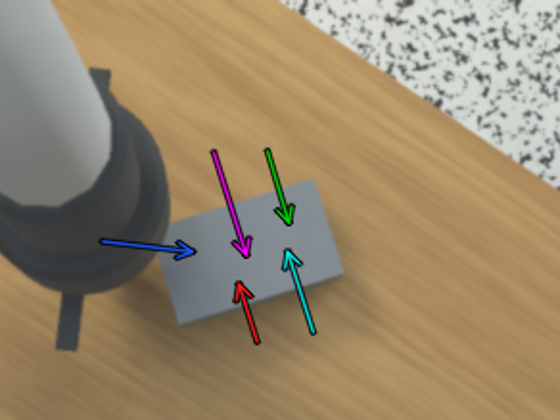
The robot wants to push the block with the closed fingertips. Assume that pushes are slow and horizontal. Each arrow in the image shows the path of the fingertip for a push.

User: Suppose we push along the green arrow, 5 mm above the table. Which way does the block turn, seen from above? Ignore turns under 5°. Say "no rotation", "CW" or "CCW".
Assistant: CW
